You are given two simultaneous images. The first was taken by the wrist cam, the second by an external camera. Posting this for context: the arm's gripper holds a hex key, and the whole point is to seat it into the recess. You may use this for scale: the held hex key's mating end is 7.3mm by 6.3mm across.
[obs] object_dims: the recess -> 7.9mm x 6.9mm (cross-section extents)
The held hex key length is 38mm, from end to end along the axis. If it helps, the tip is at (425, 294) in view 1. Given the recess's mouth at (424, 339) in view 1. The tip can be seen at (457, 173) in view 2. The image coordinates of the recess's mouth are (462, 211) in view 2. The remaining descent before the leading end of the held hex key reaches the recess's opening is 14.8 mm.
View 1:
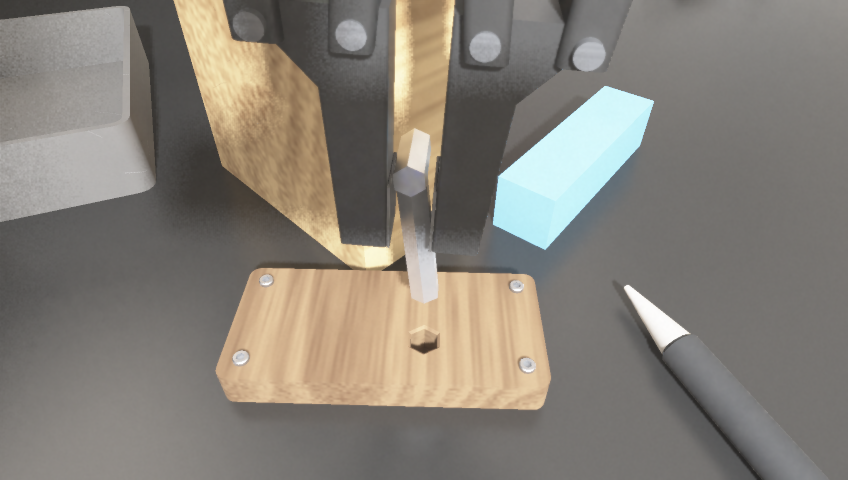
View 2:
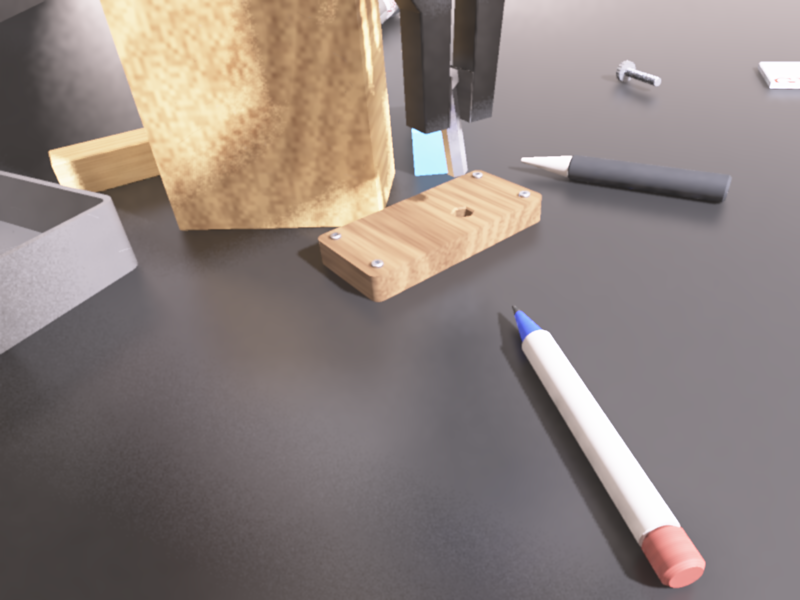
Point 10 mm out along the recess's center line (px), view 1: (424, 314)
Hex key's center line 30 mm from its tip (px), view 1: (413, 190)
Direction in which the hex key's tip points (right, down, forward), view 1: [0.09, 0.79, 0.61]
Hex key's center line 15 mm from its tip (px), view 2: (451, 133)
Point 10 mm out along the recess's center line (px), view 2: (462, 187)
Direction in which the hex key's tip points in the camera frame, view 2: [0.19, 0.79, 0.58]
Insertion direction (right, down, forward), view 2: [0.08, 0.81, 0.59]
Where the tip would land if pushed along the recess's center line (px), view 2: (458, 209)
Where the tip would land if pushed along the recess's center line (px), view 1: (424, 332)
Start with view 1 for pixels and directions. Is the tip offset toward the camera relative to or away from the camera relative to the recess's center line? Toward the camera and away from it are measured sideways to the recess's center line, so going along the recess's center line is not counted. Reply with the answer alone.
Away
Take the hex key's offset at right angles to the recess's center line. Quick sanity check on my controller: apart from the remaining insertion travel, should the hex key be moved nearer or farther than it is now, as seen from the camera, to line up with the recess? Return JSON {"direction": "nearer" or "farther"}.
{"direction": "nearer"}
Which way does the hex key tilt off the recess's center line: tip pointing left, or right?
Right
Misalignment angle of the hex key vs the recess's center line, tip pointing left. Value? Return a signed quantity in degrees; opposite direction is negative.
-5
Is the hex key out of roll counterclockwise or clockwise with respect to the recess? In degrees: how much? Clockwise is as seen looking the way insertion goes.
Clockwise, 3 degrees
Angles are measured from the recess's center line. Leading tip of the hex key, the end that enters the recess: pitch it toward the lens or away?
Away
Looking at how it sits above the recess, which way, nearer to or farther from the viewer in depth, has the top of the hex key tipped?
Away from the viewer
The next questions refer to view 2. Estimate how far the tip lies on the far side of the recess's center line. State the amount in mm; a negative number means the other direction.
2
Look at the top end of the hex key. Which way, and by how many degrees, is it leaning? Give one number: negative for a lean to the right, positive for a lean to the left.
+7°
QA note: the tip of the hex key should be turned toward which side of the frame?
Left
